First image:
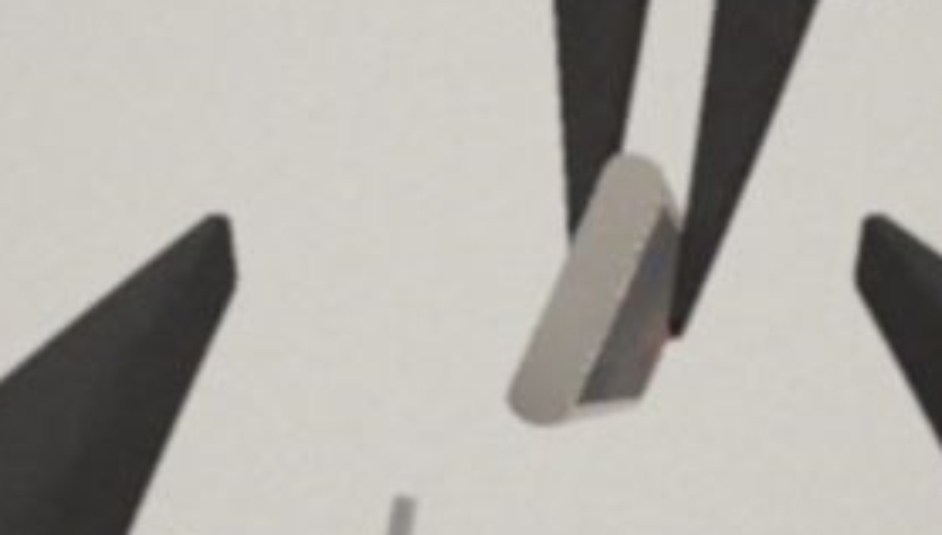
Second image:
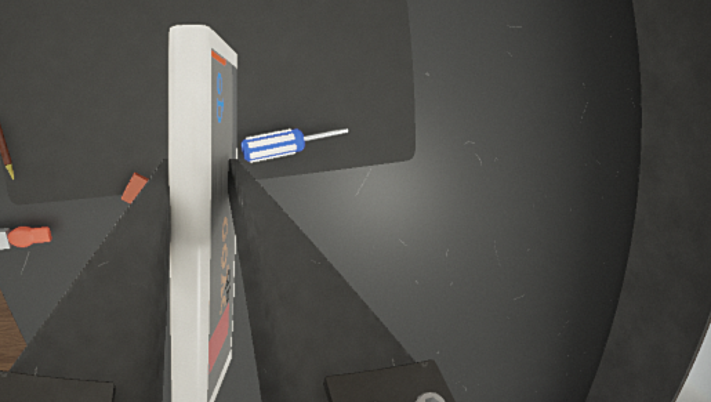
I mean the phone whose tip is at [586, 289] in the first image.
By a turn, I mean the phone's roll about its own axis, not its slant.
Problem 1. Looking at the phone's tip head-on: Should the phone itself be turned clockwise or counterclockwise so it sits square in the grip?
Counterclockwise

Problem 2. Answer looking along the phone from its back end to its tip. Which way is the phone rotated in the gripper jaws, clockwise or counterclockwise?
Counterclockwise

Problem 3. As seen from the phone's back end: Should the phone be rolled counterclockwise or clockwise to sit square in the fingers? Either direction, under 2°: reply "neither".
Clockwise

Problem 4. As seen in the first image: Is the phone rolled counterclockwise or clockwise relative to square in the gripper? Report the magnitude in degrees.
Clockwise, 17°
